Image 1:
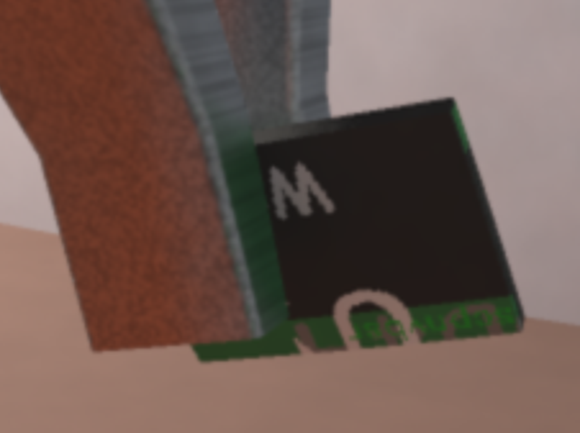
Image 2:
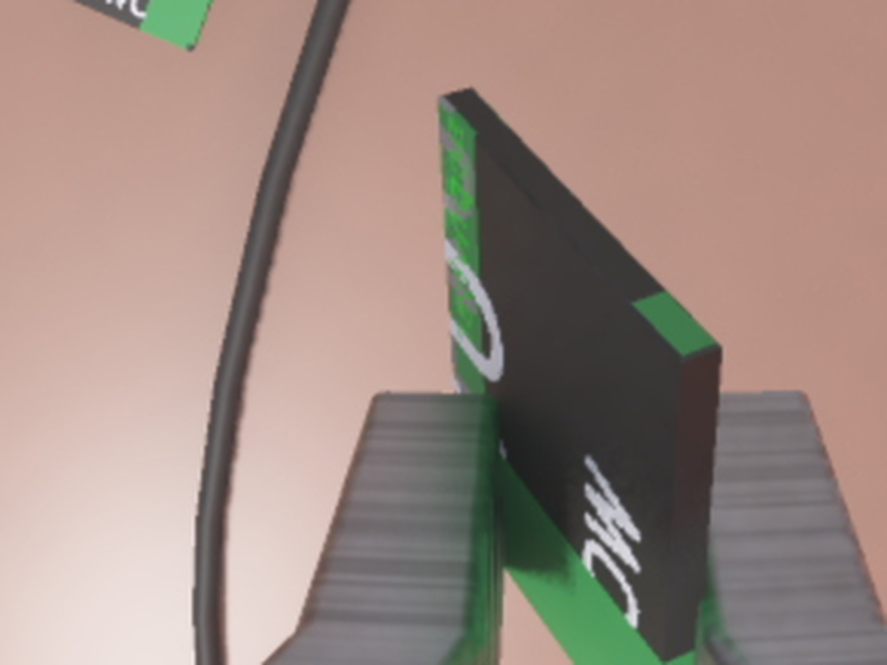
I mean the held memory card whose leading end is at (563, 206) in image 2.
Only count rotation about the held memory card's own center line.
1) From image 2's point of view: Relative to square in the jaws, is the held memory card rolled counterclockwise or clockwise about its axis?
counterclockwise
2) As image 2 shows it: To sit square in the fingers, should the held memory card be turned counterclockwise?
no
